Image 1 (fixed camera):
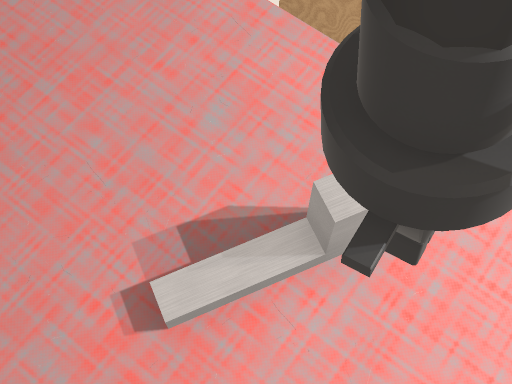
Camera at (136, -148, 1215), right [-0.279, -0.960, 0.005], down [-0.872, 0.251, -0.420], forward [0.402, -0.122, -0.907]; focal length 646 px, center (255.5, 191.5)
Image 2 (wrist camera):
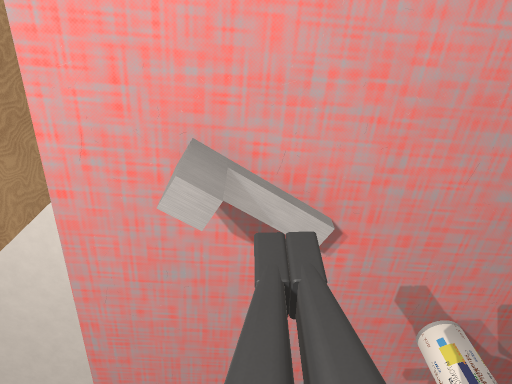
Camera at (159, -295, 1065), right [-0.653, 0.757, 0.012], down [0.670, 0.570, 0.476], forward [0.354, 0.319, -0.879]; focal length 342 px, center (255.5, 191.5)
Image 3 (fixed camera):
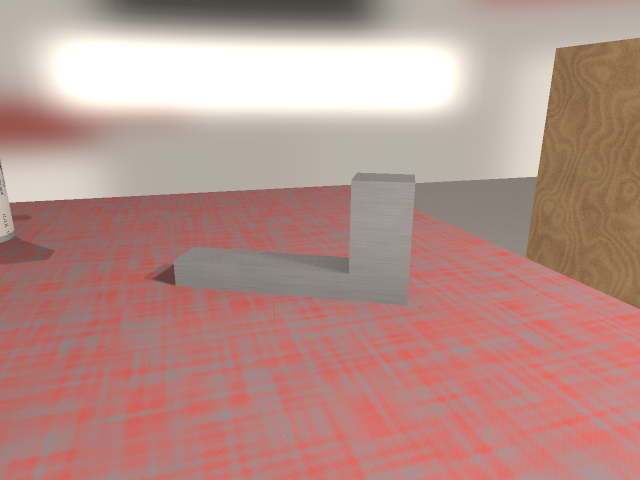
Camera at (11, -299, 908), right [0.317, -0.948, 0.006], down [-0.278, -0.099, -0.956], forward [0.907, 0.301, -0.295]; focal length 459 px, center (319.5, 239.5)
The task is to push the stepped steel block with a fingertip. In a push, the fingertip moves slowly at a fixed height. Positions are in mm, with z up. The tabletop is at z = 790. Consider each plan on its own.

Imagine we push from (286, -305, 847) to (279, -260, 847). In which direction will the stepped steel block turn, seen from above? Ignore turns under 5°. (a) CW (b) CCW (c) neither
c

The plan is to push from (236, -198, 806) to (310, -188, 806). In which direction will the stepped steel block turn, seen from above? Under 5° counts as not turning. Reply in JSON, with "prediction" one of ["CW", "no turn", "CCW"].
{"prediction": "CW"}

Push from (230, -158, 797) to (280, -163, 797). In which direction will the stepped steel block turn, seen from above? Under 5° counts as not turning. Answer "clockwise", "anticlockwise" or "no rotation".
clockwise
